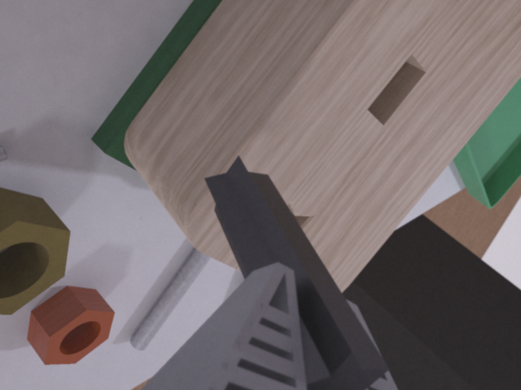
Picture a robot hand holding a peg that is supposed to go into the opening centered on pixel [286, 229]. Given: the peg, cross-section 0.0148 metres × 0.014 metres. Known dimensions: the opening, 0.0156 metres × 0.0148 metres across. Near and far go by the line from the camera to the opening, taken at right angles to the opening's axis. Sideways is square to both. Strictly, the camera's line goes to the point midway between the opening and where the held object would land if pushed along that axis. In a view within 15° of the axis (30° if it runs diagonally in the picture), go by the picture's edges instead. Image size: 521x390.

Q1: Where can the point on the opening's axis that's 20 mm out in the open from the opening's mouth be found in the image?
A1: (326, 271)
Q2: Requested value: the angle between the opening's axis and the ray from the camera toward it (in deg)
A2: 46.7°
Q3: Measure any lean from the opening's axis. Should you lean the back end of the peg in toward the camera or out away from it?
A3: away
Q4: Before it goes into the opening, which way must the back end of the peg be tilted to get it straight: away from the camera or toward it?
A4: The back end must be tilted 6.7° away from the camera.
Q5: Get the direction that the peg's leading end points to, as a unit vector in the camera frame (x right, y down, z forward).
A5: [-0.34, -0.55, 0.77]
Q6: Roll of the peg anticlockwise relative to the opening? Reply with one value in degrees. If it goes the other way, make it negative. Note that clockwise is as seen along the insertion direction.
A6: 2.0
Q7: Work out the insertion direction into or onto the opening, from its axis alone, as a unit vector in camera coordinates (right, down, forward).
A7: [-0.52, -0.50, 0.69]
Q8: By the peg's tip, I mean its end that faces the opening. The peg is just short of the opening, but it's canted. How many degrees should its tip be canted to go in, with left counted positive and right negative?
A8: +9.2°
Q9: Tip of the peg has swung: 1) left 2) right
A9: 2
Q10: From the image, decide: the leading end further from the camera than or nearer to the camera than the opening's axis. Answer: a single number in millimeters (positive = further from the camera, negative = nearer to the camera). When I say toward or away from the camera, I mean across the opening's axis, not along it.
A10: -31.4
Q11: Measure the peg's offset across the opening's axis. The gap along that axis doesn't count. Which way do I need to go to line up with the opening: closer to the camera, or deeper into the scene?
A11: Deeper into the scene.
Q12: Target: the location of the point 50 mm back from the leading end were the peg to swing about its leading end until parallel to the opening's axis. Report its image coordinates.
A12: (371, 325)
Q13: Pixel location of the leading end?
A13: (235, 185)
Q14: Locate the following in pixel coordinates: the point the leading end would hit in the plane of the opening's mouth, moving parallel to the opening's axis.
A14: (218, 167)
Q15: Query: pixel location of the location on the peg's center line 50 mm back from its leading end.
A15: (318, 343)
